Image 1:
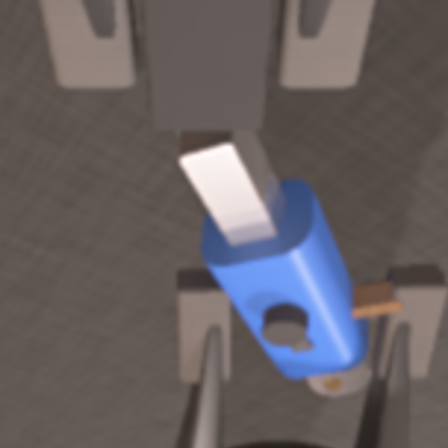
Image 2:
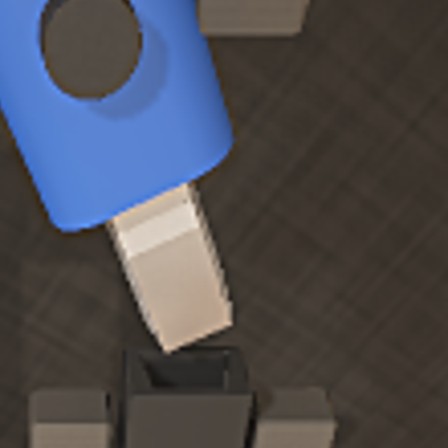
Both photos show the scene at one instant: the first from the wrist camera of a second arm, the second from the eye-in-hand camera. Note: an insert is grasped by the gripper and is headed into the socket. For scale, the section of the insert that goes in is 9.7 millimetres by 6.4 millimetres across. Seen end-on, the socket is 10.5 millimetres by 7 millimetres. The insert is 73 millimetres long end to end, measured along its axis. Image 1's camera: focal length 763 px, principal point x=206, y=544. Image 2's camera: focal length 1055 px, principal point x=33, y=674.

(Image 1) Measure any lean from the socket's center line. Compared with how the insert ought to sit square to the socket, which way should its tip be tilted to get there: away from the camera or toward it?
Toward it
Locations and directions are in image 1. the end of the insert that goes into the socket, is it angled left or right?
left
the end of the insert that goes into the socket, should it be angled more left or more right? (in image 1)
right
